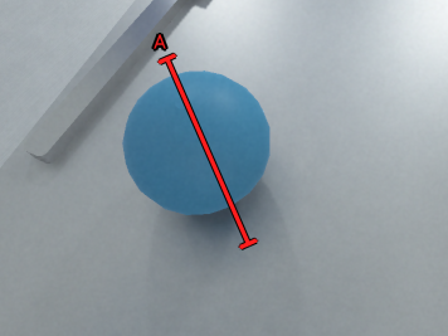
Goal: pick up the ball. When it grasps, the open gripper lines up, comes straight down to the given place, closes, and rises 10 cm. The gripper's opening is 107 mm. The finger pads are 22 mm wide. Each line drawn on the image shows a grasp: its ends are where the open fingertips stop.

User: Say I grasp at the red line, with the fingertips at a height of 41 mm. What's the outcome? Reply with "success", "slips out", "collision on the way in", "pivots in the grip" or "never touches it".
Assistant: success
